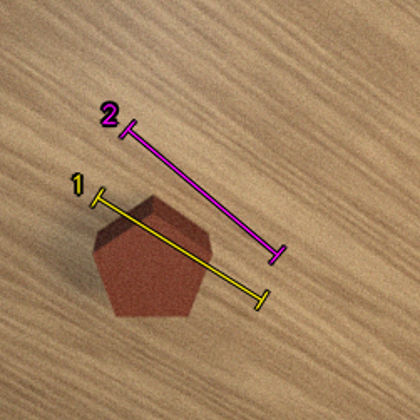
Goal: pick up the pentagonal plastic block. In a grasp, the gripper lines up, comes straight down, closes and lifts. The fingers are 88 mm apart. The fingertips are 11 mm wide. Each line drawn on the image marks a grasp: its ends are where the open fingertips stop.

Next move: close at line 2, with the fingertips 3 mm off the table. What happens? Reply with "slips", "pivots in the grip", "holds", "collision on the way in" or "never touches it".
never touches it
